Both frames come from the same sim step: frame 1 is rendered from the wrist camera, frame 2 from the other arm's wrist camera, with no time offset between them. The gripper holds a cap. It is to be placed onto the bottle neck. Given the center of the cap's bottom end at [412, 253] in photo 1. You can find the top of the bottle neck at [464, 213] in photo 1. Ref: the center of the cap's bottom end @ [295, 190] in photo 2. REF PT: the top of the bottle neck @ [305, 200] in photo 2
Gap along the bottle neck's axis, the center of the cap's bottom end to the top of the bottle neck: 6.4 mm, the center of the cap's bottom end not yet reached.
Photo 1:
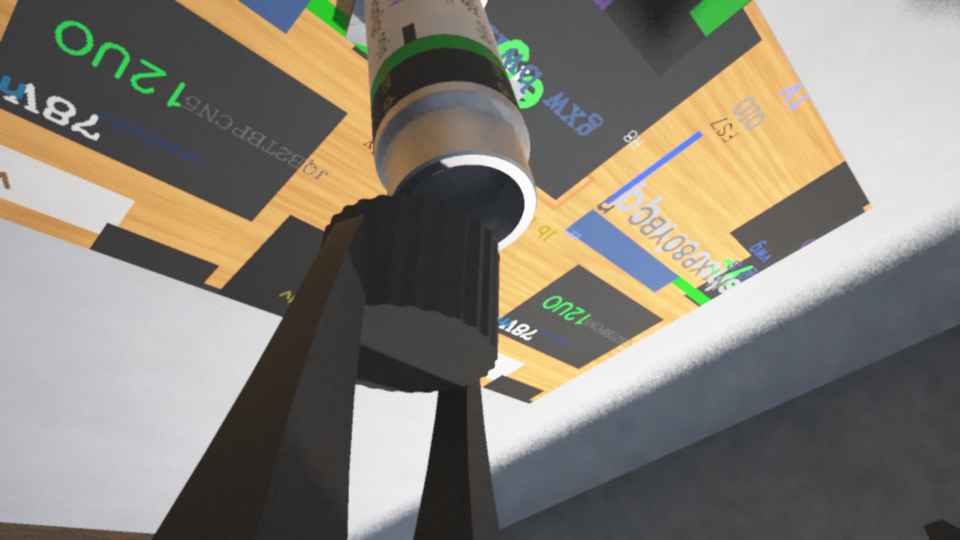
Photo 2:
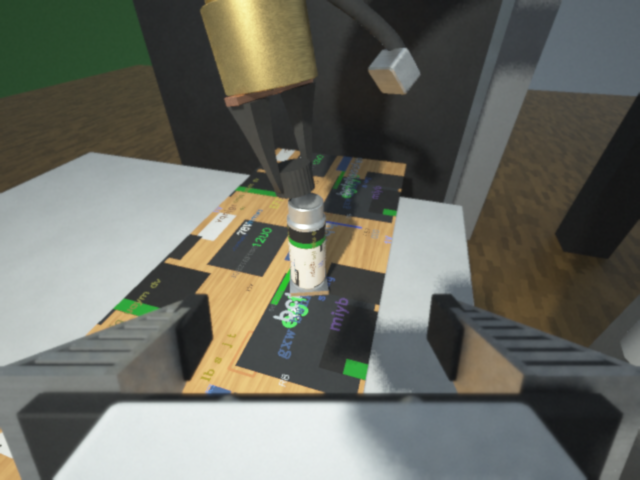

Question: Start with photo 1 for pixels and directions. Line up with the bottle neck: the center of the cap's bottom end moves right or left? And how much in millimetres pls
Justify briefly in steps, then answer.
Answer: Leading end at [412, 253], bottle neck at [464, 213]
Gap along the axis ≈ 6.4 mm
Pushed straight on, it lands at [410, 233]
Its miss has a component of 57.1 px left
Scale that way ≈ 4.29 px/mm
Offset = 57.1 / 4.29 = 13.3 mm
Final answer: 13.3 mm right
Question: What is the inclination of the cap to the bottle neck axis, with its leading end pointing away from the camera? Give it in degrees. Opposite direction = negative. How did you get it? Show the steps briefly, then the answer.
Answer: If it were straight, the cap would be seen about 48° from end-on
It's seen about 54° from end-on
Its tail end leans 54 - 48 = 6° farther from the camera, so its leading end points closer to the camera
Final answer: -6
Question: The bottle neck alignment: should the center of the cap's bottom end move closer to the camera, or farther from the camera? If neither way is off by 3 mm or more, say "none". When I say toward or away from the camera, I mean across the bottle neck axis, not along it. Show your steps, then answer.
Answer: Photo 1: leading end at [412, 253], bottle neck at [464, 213]
Photo 2: leading end at [295, 190], bottle neck at [305, 200]
Let g be the gap along the axis, d the offset away from photo 1's camera, and s the offset to the right in photo 1
s ≈ -13.3 mm
In photo 1 it looks 6.5 mm out along the axis: 0.7 g + 0.71 d + 0.05 s = 6.5
In photo 2 it looks 10.6 mm out along the axis: 0.85 g - 0.25 d - 0.46 s = 10.6
Solving: g = 6.4 mm, d = 3.8 mm
Final answer: closer
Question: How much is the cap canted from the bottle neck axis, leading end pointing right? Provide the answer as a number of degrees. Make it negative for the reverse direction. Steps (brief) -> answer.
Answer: Leading end at [412, 253]
20 mm back along its center line: [402, 330]
If it were straight, that would be at [420, 324]
The difference has a component of 19.3 px left
At about 4.87 px/mm, that's 19.3 / 4.87 = 4.0 mm
Its tail end leans asin(4.0 / 20) = 12° that way, so its leading end points right
Final answer: 12
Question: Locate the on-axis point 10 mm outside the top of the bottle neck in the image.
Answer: [471, 244]
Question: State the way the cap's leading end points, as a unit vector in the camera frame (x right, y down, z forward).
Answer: [0.04, -0.82, 0.57]
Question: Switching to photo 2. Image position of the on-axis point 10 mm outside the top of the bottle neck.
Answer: [305, 191]
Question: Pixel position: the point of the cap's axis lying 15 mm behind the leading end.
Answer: [292, 175]
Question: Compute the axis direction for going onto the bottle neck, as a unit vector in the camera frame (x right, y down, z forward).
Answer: [0.00, 0.78, 0.63]
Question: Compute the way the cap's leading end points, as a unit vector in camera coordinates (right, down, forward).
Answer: [0.18, 0.84, 0.51]
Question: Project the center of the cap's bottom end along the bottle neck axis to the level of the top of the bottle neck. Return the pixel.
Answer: [295, 195]
